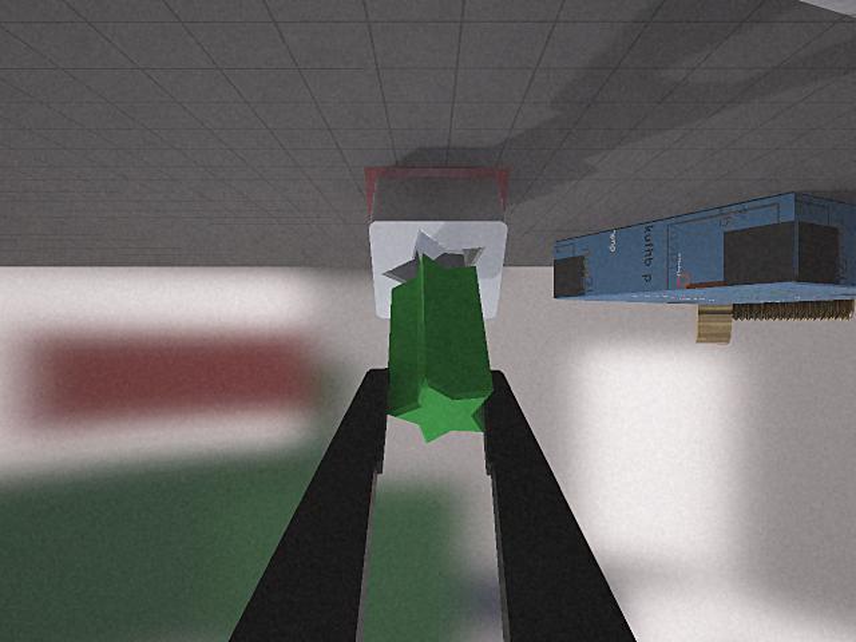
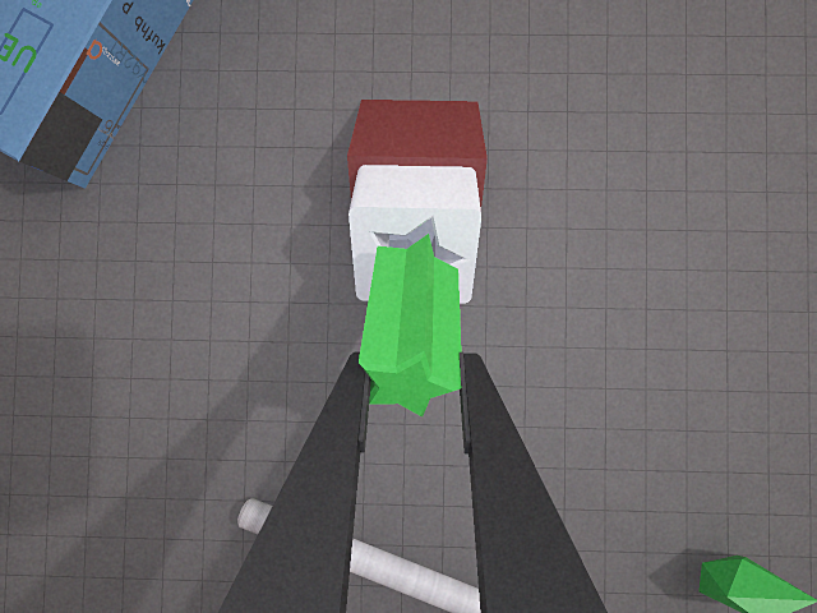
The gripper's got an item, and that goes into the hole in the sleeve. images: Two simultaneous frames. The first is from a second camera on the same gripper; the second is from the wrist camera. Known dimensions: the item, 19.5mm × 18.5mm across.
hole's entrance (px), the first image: (437, 273)
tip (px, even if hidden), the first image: (437, 285)
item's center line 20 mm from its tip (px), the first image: (440, 350)
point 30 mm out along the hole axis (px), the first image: (439, 374)
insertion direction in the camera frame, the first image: [0.00, -0.69, 0.72]
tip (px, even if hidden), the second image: (414, 265)
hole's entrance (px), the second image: (414, 258)
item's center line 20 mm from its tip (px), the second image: (410, 327)
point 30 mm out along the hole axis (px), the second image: (410, 354)
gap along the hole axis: 3.3 mm
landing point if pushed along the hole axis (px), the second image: (414, 256)
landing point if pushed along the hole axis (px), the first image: (437, 276)
